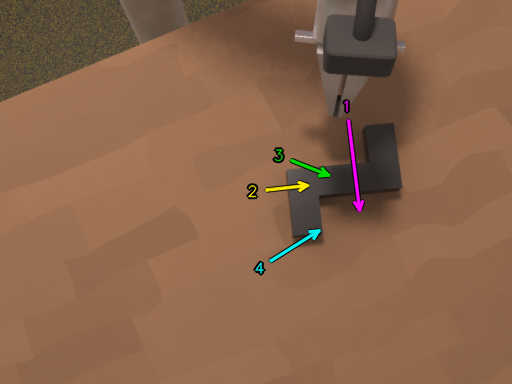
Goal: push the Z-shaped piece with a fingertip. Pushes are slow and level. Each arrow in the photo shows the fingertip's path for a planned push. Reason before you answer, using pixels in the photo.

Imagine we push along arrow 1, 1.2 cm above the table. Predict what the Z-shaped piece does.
Center of mass: (343, 180)
Path: (348, 120) to (359, 209)
Looking along the push, its line passes 1.3 cm left of the center of mass.
Pushing on the left turns it clockwise.
Answer: It slides, and turns clockwise by about 35° (seen from above).
